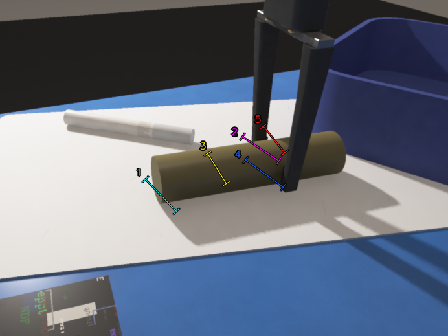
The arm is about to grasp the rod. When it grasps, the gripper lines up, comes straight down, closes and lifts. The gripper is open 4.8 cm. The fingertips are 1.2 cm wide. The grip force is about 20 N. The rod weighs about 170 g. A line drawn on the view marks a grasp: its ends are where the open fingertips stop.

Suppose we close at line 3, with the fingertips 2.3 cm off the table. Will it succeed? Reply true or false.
true
